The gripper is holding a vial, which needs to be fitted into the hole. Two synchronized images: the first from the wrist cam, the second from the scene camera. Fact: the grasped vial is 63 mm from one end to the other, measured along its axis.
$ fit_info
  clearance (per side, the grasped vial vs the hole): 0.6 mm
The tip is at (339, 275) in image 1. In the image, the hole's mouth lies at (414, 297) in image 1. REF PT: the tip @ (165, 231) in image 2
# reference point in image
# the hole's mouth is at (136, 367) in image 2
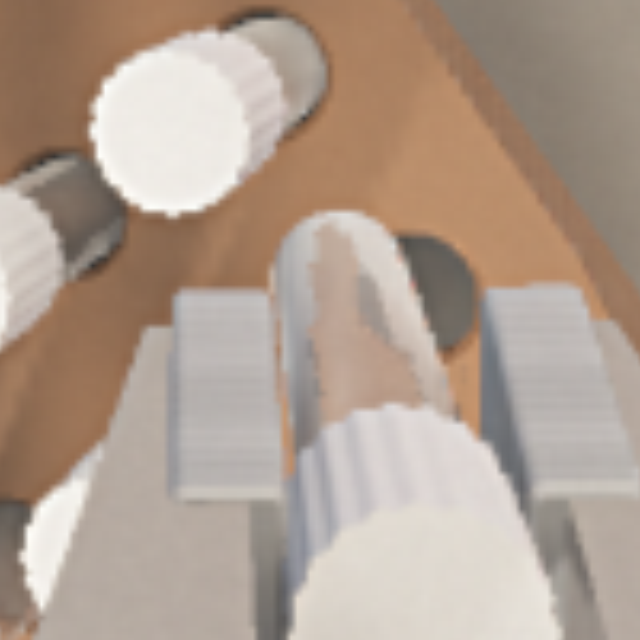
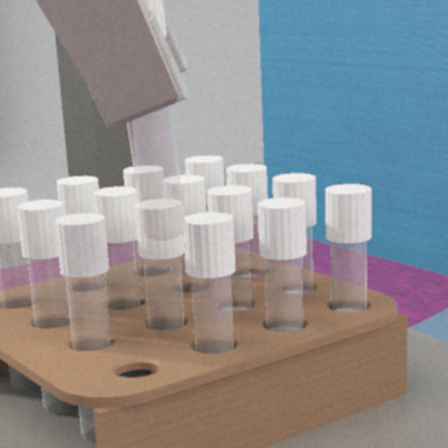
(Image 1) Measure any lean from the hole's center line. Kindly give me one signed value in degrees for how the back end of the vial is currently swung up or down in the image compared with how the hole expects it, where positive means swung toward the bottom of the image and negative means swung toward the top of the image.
+2.9°

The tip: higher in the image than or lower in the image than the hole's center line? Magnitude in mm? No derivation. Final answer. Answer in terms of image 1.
Higher, 9.7 mm

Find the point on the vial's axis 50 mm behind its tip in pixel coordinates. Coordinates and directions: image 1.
(398, 528)

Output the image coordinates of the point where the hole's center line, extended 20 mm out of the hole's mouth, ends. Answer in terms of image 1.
(379, 350)

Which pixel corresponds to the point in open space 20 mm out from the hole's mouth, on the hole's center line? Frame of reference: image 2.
(130, 294)

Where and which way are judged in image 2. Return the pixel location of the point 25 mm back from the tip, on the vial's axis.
(151, 138)

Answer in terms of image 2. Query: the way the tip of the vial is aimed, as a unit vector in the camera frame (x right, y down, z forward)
[0.09, 0.85, 0.53]

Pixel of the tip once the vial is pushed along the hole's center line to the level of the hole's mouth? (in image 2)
(174, 365)

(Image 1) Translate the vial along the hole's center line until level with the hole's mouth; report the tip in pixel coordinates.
(408, 192)
